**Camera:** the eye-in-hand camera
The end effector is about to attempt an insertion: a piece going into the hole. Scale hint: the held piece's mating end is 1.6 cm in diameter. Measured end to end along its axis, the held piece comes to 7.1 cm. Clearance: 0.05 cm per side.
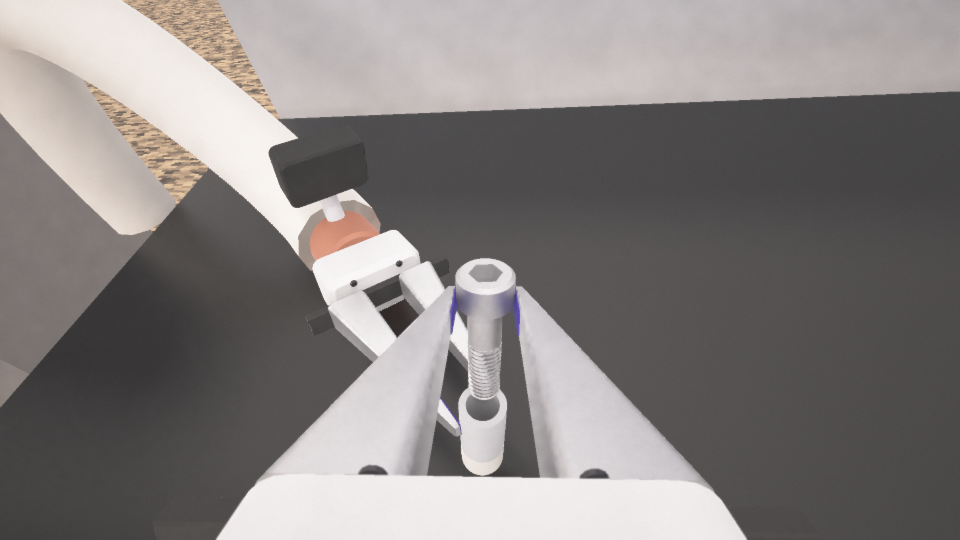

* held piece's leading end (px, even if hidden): x=484, y=388
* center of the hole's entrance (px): x=482, y=404
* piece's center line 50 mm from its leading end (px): x=485, y=312
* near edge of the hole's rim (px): x=482, y=421
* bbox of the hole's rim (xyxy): [465, 389, 499, 421]
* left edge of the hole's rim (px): x=465, y=404
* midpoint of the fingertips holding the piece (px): x=485, y=295
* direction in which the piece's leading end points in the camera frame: [0.00, 0.82, 0.57]
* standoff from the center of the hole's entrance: 2.9 mm
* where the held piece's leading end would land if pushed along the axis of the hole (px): x=484, y=391
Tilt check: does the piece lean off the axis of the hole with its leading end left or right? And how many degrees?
left, 0.2°
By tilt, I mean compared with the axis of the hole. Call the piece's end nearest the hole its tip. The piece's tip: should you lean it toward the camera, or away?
away
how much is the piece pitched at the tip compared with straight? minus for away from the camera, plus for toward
+9.4°
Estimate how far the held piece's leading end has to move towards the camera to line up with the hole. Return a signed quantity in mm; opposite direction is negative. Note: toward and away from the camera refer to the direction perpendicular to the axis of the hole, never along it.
7.7
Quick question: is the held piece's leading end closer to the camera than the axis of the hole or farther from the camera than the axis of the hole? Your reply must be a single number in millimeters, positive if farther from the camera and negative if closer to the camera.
7.7
